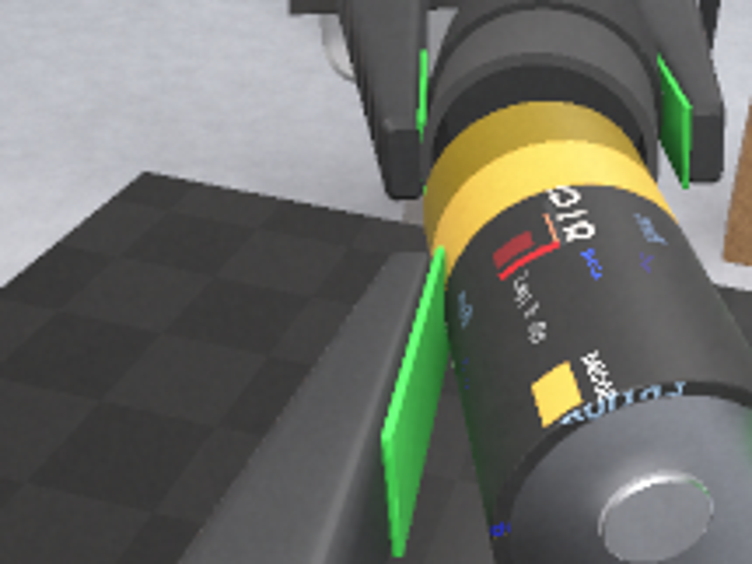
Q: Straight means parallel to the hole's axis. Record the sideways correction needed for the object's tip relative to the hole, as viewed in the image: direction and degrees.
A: Right, 14°

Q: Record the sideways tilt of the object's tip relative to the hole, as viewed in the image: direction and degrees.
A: Left, 14°

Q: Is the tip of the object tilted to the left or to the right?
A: The tip is tilted to the left.
